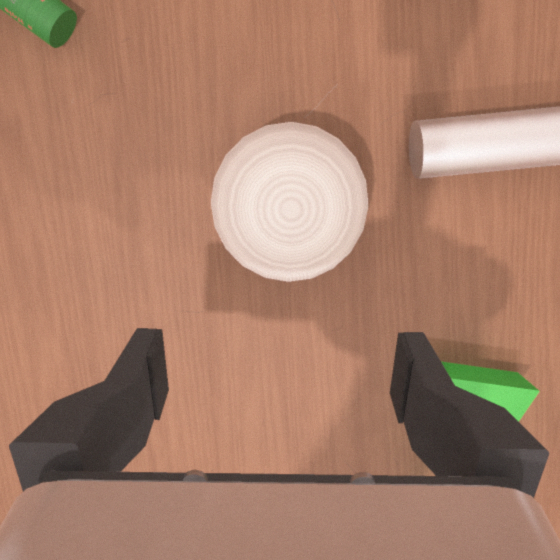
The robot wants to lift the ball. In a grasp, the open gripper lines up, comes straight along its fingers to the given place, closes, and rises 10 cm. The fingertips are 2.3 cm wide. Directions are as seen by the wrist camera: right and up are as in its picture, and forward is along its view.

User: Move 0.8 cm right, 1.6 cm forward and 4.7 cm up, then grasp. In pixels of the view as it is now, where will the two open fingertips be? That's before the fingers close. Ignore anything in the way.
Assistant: (200, 215) and (407, 218)

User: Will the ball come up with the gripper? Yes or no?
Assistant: No

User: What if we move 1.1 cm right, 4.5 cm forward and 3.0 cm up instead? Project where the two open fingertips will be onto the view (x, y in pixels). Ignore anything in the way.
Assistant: (218, 266) and (394, 268)

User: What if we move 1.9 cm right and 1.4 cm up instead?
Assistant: (226, 315) and (453, 318)

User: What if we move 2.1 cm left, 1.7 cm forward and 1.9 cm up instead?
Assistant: (114, 297) and (320, 300)

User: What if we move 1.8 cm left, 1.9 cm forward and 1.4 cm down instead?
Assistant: (126, 391) and (328, 394)

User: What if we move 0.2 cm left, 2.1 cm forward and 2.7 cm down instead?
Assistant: (172, 428) and (373, 431)

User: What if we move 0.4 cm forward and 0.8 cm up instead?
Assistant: (168, 333) and (390, 336)

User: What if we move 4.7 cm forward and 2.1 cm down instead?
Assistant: (192, 395) and (367, 397)
